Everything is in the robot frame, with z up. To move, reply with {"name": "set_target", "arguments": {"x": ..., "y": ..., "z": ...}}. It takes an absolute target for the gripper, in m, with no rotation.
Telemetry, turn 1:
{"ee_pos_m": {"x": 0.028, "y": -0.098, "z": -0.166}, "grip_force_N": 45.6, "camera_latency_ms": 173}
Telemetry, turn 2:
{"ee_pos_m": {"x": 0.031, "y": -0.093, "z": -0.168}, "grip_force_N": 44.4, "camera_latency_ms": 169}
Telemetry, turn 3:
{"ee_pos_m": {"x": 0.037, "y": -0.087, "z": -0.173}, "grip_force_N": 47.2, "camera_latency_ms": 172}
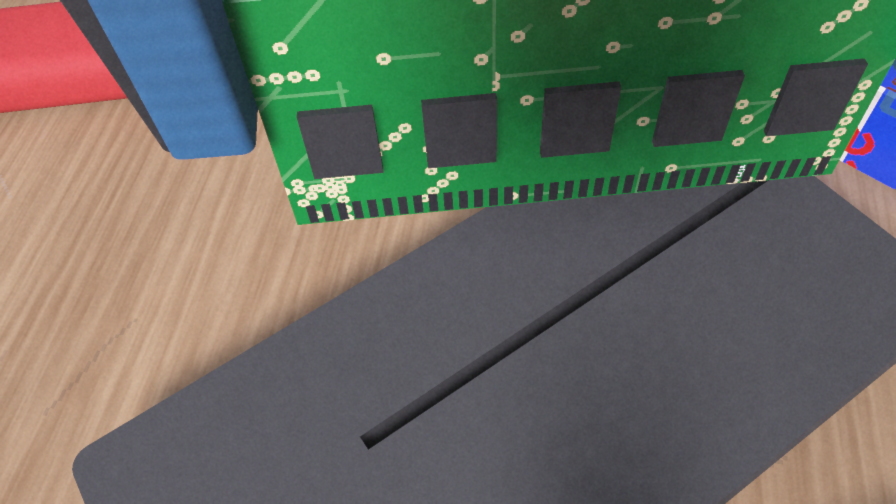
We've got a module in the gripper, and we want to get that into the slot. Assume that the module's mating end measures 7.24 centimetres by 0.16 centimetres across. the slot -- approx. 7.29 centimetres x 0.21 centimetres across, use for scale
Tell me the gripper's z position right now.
-0.173
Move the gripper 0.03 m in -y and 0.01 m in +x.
{"name": "set_target", "arguments": {"x": 0.047, "y": -0.117, "z": -0.173}}
